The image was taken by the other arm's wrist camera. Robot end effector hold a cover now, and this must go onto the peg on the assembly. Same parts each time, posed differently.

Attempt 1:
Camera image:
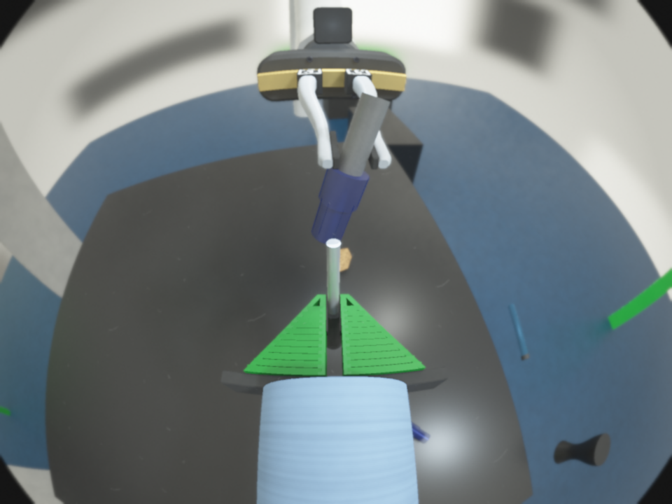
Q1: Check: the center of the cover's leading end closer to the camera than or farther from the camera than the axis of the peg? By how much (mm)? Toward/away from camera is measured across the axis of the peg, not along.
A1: Closer, 0.3 mm
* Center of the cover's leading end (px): (326, 235)
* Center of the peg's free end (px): (333, 243)
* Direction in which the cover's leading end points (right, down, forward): [-0.29, 0.74, 0.60]

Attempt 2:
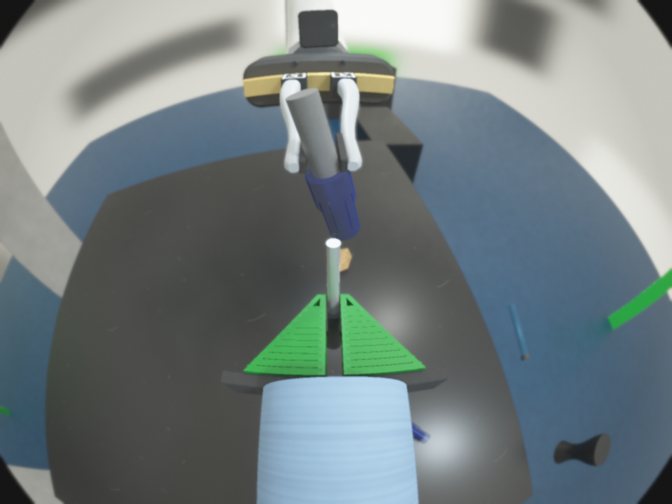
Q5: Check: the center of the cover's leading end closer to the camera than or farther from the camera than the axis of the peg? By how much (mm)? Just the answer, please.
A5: Farther, 1.9 mm
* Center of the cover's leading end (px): (344, 229)
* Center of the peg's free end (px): (333, 243)
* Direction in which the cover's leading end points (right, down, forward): [0.23, 0.60, 0.76]

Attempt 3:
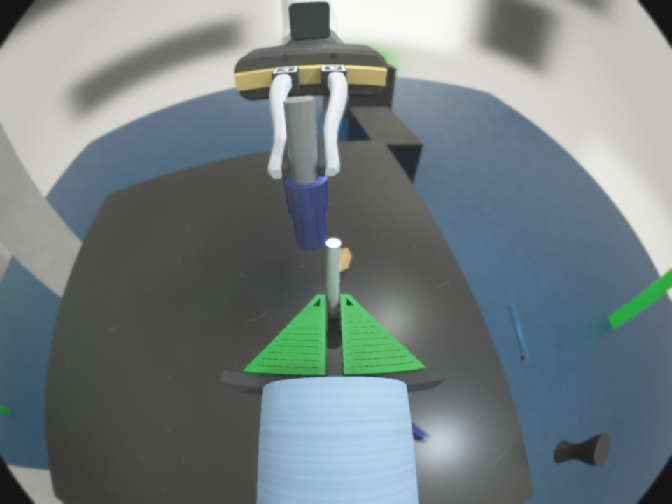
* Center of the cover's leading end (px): (311, 240)
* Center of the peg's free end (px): (333, 243)
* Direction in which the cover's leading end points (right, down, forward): [0.02, 0.71, 0.70]

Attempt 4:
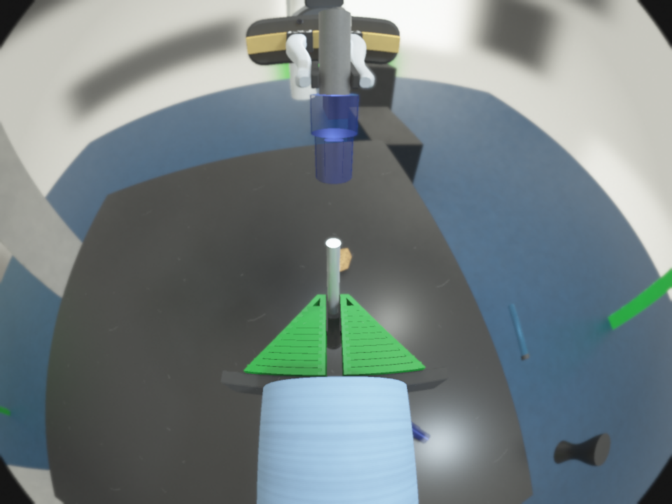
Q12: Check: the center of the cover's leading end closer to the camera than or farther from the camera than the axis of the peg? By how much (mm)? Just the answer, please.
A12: 0.0 mm
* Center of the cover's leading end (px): (333, 177)
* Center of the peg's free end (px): (333, 243)
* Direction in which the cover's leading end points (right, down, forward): [-0.01, 0.76, 0.65]

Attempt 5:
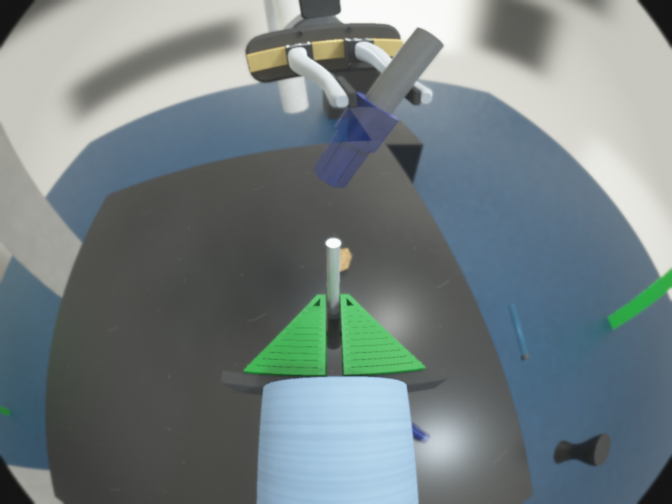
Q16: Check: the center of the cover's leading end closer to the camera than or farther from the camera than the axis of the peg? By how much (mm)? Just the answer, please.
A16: Closer, 1.8 mm
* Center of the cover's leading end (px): (330, 176)
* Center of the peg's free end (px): (333, 243)
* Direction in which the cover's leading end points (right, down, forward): [-0.50, 0.59, 0.64]

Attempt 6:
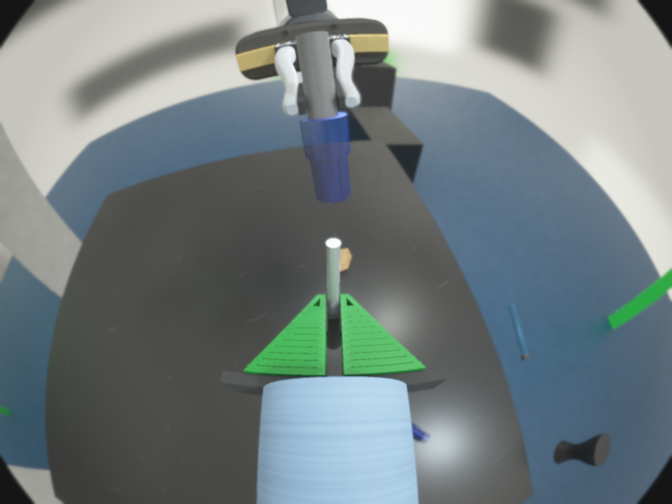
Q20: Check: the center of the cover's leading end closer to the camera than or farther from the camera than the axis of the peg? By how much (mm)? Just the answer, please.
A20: 0.0 mm
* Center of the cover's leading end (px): (333, 194)
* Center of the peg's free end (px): (333, 243)
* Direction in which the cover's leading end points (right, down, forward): [0.11, 0.75, 0.66]

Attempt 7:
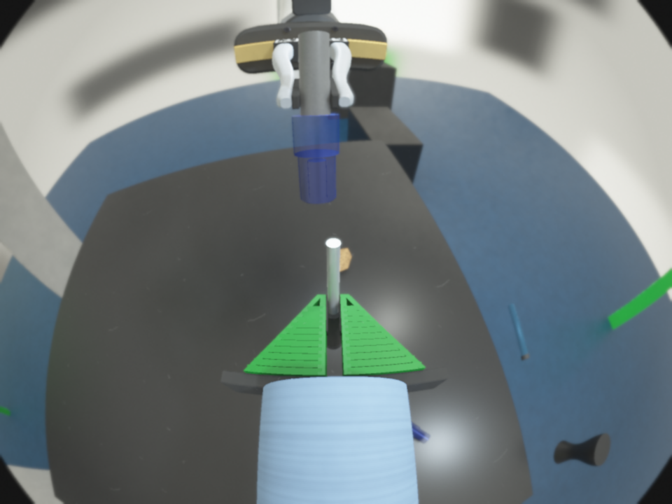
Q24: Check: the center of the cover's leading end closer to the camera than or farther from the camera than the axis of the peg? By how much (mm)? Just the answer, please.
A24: Closer, 2.6 mm
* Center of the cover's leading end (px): (318, 197)
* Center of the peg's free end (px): (333, 243)
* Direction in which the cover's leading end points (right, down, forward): [0.01, 0.82, 0.57]

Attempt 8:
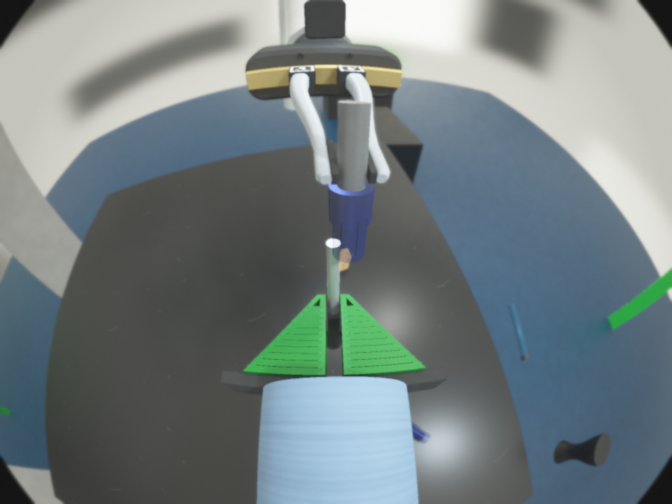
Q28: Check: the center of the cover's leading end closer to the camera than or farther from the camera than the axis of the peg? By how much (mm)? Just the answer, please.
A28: Closer, 6.6 mm
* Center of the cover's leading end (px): (348, 252)
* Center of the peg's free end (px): (333, 243)
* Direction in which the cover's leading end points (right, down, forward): [-0.01, 0.76, 0.65]
